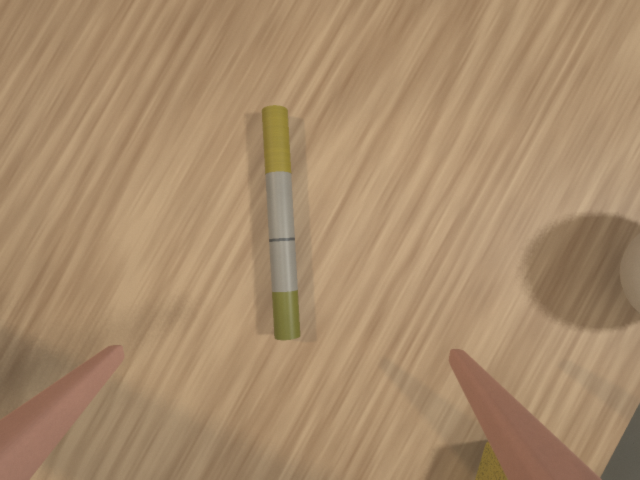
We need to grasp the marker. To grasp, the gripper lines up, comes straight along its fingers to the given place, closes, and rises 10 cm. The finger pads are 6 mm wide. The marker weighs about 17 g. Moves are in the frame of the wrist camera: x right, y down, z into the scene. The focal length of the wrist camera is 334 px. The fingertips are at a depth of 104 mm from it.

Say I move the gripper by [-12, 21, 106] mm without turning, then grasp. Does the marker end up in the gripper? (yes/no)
yes

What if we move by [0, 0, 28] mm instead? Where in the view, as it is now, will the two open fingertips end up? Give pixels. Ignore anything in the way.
[165, 328] and [421, 331]

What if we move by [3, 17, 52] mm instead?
[195, 352] and [412, 354]

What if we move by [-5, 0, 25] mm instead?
[148, 330] and [411, 333]

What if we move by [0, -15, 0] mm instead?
[123, 304] and [449, 308]
